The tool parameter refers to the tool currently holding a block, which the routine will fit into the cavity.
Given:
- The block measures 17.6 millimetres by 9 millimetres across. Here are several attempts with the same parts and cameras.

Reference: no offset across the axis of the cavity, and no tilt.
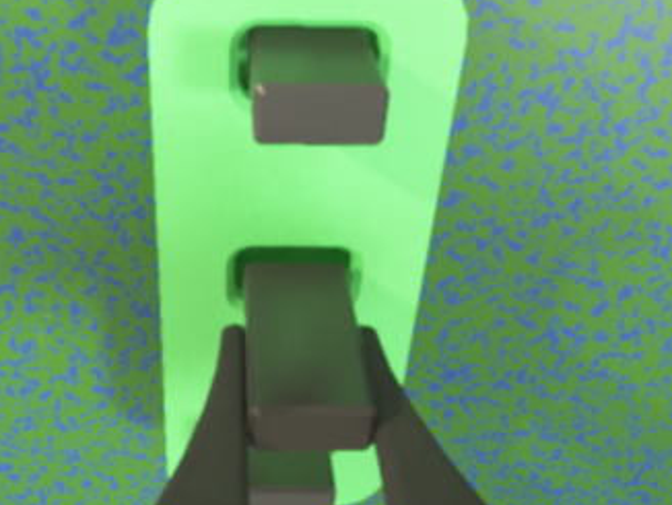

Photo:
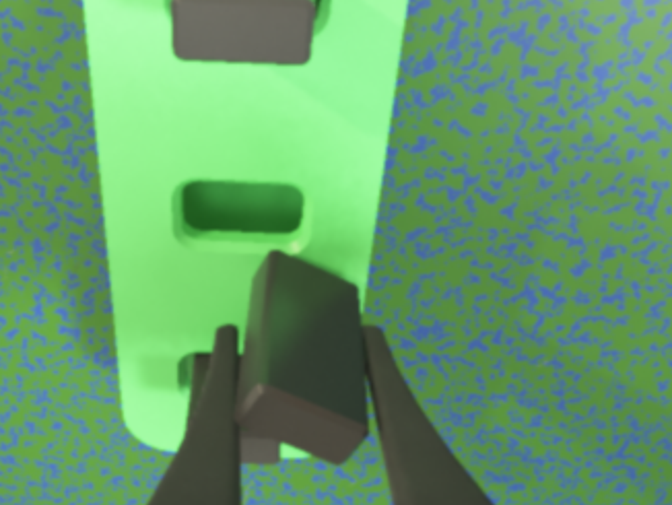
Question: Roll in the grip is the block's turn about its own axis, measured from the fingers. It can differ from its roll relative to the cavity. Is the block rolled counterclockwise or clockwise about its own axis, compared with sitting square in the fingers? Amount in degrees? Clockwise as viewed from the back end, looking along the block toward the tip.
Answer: clockwise, 24°
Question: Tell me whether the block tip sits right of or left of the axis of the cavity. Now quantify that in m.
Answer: right, 0.0112 m
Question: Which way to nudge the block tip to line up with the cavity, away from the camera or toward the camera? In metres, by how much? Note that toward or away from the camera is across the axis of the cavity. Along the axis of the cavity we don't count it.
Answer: toward, 0.0119 m
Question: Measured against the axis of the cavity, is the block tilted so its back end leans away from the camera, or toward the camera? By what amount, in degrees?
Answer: toward, 3°
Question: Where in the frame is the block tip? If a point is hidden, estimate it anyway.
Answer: [305, 282]
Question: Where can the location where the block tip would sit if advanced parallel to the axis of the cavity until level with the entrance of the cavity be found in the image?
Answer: [305, 274]
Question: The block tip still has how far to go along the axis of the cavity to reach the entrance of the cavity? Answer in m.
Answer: 0.0021 m

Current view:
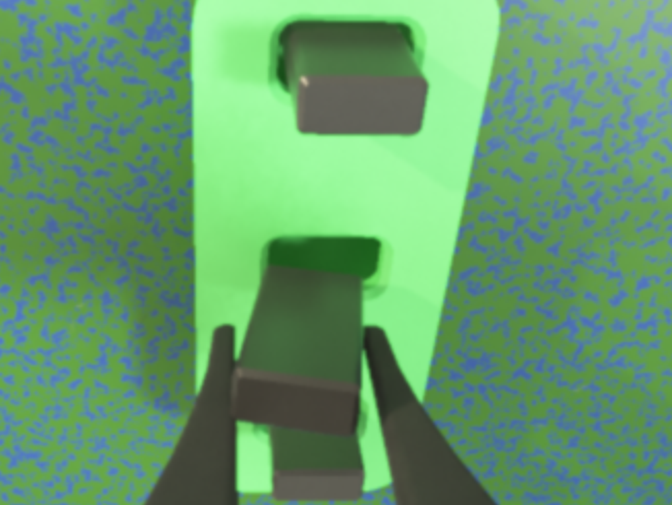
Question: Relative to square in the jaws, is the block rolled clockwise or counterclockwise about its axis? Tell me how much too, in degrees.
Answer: clockwise, 2°
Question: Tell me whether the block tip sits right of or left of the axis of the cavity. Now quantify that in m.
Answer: left, 0.0030 m
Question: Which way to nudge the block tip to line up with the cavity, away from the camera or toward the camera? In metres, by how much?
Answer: toward, 0.0009 m
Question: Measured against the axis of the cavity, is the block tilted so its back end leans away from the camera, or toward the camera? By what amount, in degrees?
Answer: toward, 13°
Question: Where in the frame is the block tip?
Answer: [312, 290]
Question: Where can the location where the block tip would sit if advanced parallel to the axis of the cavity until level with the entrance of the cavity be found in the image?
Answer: [309, 275]
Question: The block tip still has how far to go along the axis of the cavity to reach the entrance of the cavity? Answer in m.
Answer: 0.0044 m

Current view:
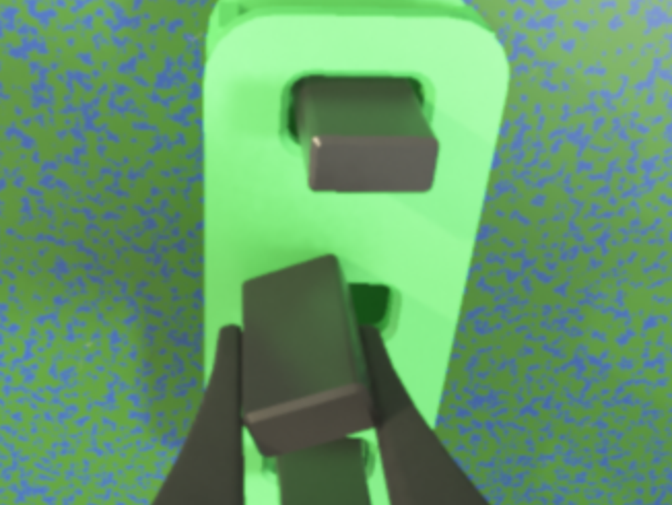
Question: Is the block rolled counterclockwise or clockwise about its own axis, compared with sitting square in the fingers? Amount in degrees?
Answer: counterclockwise, 22°
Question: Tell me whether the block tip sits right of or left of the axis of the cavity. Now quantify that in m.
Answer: left, 0.0062 m
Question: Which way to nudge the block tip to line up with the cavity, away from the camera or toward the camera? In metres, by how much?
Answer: away, 0.0085 m
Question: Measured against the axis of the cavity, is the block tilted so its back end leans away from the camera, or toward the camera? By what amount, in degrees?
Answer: toward, 3°
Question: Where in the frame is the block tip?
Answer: [294, 283]
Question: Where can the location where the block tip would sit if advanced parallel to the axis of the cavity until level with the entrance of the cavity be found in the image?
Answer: [294, 282]
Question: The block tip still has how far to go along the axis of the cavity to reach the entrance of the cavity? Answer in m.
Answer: 0.0004 m

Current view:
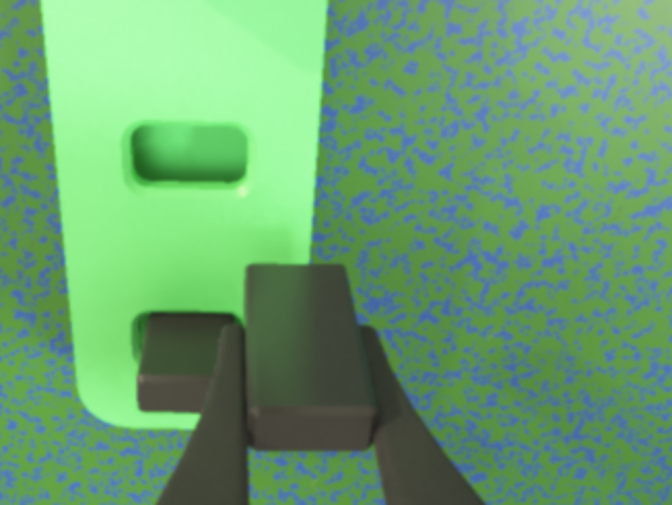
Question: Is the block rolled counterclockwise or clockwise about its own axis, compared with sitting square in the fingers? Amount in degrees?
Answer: 0°
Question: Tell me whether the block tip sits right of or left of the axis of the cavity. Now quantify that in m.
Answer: right, 0.0188 m
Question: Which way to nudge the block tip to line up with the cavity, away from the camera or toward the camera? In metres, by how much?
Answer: toward, 0.0177 m
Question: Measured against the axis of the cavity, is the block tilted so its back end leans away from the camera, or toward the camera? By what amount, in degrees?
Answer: away, 6°
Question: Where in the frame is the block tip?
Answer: [294, 280]
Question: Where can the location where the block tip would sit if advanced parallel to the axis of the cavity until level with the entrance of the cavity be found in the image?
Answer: [290, 249]
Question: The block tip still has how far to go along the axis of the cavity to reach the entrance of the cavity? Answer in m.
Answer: 0.0108 m

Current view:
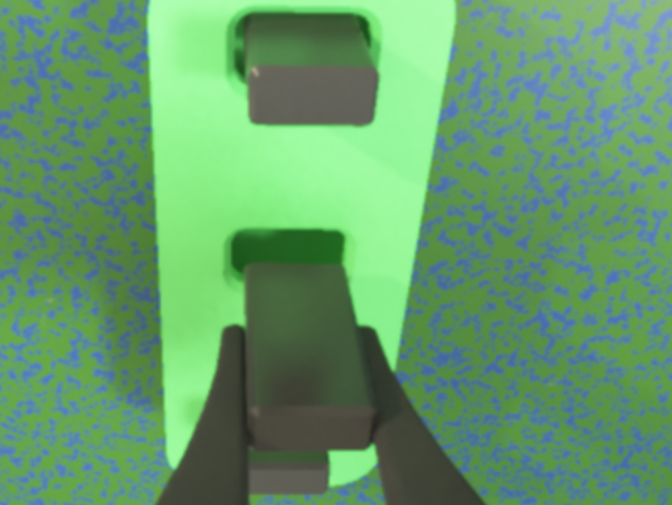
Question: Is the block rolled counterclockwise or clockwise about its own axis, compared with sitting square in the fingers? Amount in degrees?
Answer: 0°
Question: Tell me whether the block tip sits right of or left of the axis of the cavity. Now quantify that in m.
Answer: right, 0.0004 m
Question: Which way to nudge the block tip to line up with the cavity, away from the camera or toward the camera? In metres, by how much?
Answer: toward, 0.0004 m
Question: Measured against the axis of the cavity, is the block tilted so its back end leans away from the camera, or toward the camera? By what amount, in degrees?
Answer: 0°
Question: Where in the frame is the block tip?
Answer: [294, 280]
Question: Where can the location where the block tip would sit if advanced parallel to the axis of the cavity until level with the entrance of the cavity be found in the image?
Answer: [291, 263]
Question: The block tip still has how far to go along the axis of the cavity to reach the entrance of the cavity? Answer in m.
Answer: 0.0052 m
